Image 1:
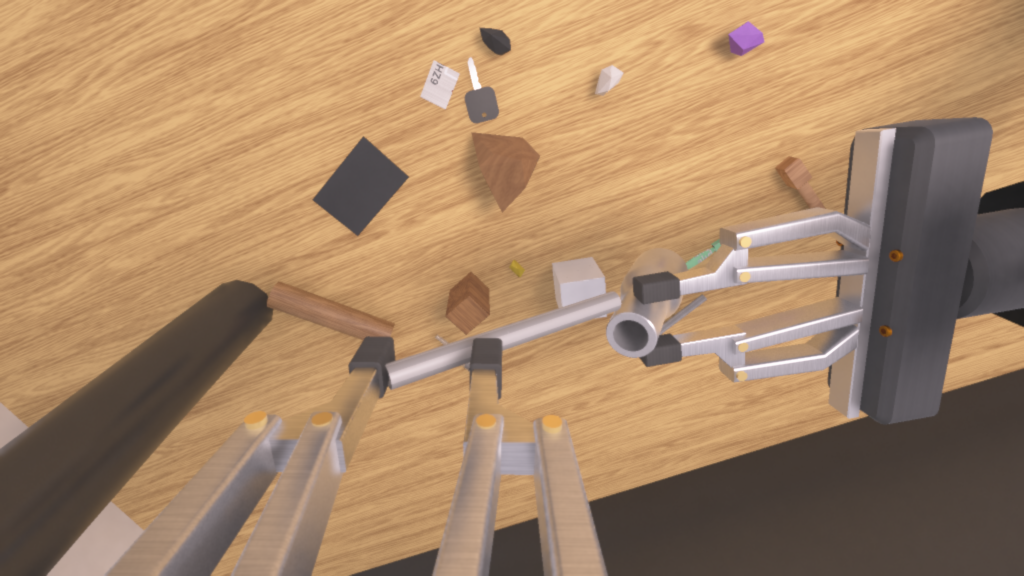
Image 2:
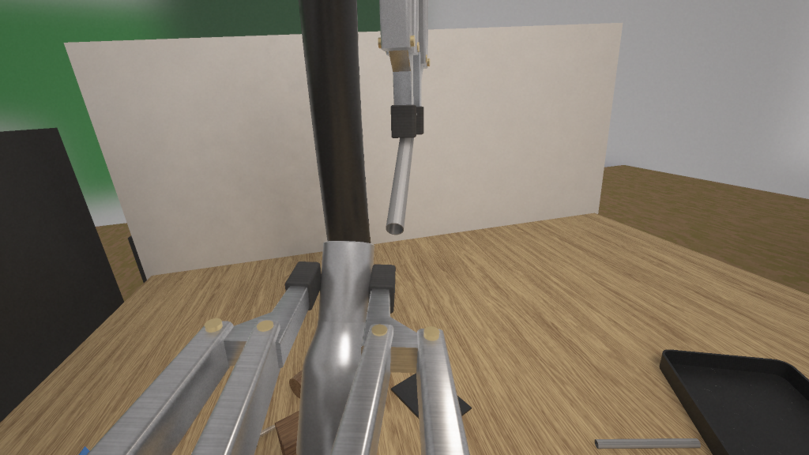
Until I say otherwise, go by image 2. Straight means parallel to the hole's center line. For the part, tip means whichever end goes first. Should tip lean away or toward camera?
away

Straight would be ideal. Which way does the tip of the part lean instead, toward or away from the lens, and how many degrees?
Toward the lens, 32°

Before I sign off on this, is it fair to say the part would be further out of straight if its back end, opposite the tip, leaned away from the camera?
Yes

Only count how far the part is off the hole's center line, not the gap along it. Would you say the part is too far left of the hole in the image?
No

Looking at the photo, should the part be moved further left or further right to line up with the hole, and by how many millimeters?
Further left, 19.1 mm

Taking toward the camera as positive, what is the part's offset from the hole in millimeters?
-2.3 mm

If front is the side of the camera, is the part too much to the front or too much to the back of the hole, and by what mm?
Too much to the back, 2.3 mm.

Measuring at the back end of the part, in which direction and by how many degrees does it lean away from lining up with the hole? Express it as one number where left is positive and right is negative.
-6°
